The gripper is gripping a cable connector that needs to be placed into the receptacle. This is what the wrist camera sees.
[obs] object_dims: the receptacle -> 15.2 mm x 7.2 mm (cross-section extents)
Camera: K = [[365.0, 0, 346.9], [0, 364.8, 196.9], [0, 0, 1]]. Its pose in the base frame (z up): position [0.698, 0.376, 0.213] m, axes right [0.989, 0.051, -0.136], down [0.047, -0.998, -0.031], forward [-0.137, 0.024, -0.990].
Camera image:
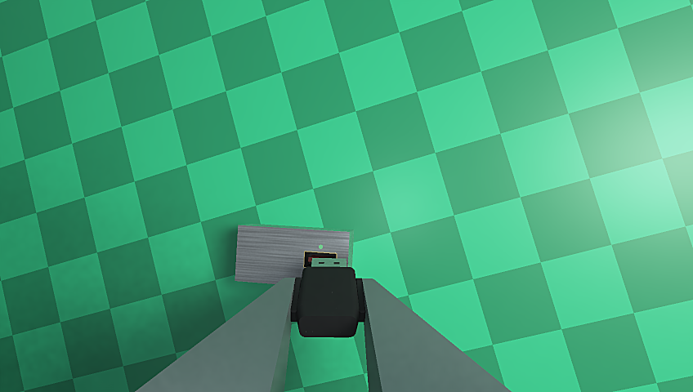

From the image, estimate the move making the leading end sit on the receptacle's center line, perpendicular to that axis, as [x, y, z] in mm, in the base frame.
[-6.1, 0.2, 0.0]
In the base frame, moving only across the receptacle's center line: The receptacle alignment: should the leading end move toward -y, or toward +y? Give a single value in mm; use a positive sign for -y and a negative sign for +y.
-0.2
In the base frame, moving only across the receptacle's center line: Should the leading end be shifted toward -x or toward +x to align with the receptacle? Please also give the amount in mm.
-x, 6.1 mm
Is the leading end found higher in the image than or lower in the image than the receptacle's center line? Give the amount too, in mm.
lower, 0.5 mm
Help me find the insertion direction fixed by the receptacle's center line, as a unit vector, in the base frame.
[0.00, 0.00, -1.00]
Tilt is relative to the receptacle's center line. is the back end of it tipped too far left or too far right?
right
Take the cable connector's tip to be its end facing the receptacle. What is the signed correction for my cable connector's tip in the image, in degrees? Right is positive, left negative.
9°
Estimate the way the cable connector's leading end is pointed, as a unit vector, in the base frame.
[-0.18, 0.34, -0.92]
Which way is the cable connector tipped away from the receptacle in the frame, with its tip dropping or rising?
rising
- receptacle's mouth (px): (320, 260)
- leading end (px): (329, 264)
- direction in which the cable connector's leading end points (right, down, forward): [-0.04, -0.32, 0.95]
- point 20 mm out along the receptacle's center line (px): (310, 267)
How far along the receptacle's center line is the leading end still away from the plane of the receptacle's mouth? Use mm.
Can't tell exactly from nearly end-on: probably 6 to 25 mm. A side view would settle it.
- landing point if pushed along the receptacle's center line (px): (332, 261)
